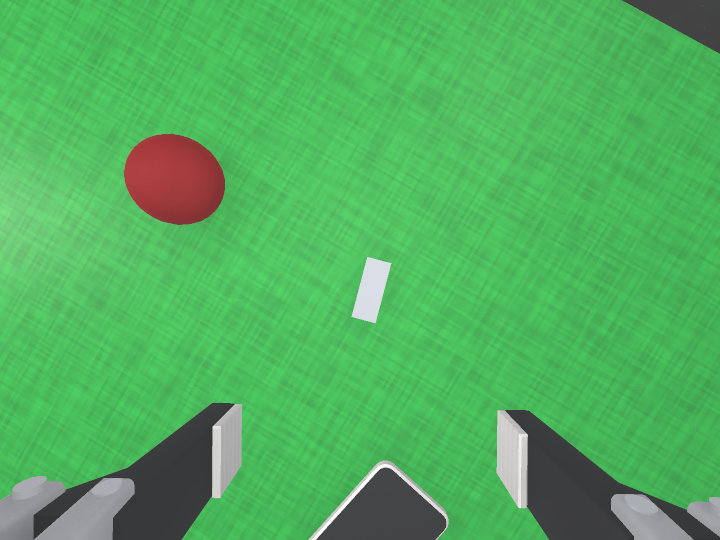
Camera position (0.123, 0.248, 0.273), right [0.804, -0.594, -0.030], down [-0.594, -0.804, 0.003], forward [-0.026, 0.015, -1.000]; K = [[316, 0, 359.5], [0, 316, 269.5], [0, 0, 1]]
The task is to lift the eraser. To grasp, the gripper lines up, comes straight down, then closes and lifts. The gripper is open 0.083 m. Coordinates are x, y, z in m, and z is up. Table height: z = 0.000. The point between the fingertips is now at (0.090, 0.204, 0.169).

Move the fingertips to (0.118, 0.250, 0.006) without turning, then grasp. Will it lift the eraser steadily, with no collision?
Yes.
